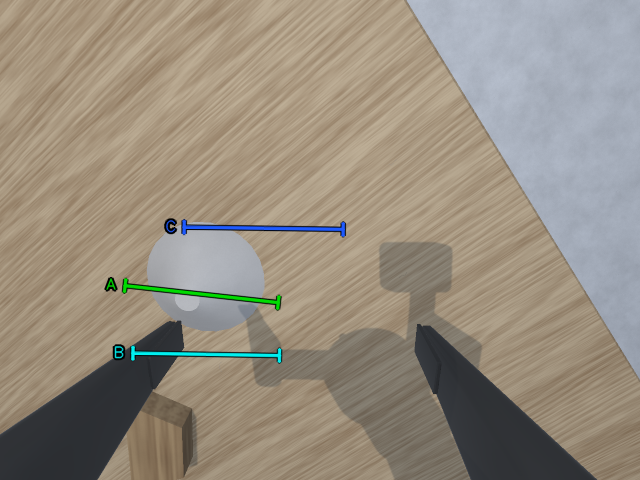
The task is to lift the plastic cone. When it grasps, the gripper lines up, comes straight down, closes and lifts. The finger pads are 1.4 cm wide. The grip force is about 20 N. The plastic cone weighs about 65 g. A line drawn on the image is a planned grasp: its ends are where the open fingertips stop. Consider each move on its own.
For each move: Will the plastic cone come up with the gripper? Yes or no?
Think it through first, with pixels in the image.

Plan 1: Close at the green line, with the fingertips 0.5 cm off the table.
Open fingertips: [125, 285] and [278, 302]
Way in: clear.
The fingers overlap it by 2.8 cm from their tips.
They meet a corner or a slope.
That's too steep for friction to hold.
Answer: No

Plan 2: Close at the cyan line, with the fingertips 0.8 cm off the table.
Open fingertips: [132, 353] and [279, 355]
Way in: clear.
Between the pads: nothing. They close 1.5 cm to the side of it.
Answer: No
